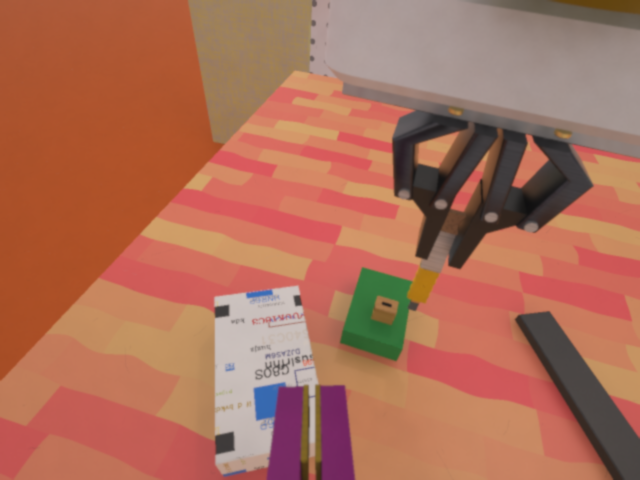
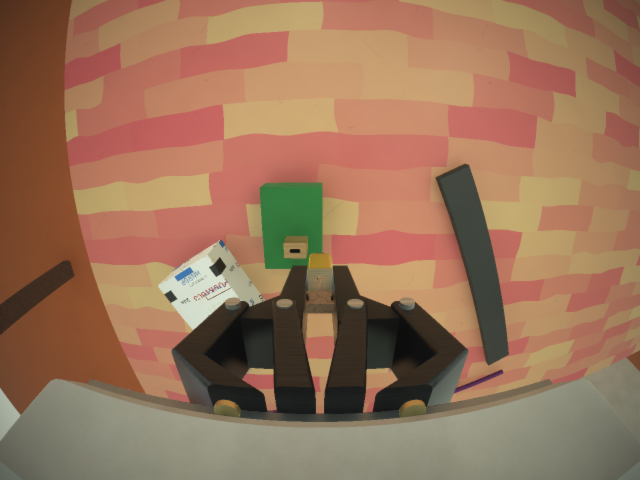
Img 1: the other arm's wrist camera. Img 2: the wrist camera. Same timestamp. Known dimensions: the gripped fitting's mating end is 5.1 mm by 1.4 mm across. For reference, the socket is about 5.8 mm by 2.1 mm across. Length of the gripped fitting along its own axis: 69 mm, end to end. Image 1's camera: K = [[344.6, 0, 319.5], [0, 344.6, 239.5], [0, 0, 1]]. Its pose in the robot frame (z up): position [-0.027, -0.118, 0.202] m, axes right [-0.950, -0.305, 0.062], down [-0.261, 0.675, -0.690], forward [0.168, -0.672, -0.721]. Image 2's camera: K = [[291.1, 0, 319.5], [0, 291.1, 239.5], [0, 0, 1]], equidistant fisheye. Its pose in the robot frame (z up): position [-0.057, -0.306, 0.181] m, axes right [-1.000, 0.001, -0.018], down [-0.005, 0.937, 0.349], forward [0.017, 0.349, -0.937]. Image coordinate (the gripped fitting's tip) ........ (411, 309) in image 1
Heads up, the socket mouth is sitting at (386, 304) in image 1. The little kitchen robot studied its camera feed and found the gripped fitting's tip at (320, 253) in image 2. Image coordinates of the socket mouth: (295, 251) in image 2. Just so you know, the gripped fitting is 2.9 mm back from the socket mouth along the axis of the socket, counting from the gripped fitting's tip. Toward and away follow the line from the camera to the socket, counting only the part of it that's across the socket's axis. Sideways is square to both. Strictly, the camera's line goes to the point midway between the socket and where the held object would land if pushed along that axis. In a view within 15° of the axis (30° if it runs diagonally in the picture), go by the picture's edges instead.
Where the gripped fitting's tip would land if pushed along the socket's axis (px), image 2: (320, 251)
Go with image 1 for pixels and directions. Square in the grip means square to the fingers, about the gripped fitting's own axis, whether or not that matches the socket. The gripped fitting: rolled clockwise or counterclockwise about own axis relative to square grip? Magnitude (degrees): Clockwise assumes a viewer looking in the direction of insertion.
Unclear from this view: somewhere between 11 degrees clockwise and 18 degrees counterclockwise. A closer look or another angle would help.
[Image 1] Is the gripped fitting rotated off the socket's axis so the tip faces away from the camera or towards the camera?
Towards
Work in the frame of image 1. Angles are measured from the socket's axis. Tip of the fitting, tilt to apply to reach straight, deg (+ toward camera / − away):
-8°
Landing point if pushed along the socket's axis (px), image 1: (410, 312)
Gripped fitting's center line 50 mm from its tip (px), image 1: (440, 243)
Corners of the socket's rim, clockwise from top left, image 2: (289, 249), (300, 249), (300, 252), (290, 252)
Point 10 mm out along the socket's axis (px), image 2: (293, 258)
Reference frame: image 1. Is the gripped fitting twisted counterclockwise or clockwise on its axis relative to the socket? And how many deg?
Can't tell exactly from this view: probably between 22 degrees clockwise and 7 degrees counterclockwise. A closer look or another angle would help.
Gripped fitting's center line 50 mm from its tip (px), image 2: (320, 287)
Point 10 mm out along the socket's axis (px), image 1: (390, 294)
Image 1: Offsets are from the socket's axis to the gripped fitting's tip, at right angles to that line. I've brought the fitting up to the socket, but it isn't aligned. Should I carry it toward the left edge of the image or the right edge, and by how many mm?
The left edge, 14.0 mm
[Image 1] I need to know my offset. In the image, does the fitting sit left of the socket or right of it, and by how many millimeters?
Right of it, 14.0 mm
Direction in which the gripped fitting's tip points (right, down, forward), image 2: [0.00, -0.22, 0.98]
